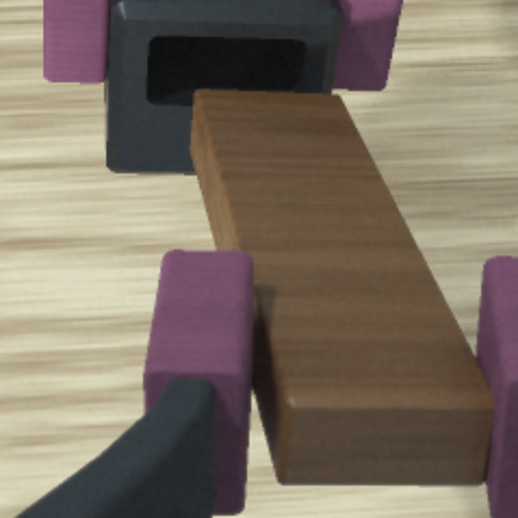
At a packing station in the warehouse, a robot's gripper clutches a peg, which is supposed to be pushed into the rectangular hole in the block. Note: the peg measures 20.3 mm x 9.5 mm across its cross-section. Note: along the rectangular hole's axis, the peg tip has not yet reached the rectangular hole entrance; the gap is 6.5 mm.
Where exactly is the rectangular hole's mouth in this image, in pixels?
[226, 72]
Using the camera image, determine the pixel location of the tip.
[264, 122]
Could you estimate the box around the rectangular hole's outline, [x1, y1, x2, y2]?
[145, 35, 308, 108]
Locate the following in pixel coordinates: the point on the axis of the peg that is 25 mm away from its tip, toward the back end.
[292, 195]
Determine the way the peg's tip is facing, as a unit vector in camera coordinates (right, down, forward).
[-0.11, -0.45, 0.88]
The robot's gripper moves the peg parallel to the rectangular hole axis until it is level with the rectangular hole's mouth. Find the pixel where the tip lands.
[260, 97]
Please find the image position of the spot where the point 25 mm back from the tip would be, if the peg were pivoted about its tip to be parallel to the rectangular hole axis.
[282, 232]
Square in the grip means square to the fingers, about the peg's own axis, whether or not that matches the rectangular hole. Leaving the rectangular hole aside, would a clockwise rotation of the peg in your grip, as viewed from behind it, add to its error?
Yes
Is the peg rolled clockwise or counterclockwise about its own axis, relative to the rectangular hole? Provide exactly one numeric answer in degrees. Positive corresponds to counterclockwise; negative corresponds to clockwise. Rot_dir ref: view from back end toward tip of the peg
-2
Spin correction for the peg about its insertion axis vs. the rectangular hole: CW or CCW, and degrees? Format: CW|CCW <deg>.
CCW 2
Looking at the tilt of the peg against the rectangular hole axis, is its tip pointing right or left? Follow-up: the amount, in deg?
4° left
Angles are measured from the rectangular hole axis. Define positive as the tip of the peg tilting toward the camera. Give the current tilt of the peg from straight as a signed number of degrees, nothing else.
-12
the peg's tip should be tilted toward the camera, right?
yes
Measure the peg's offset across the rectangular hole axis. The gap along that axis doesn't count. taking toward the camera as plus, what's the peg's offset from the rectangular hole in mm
-5 mm
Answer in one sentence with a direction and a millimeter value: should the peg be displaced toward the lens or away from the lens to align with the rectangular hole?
It should be displaced 5 mm toward the lens.
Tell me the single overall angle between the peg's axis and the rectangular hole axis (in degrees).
12
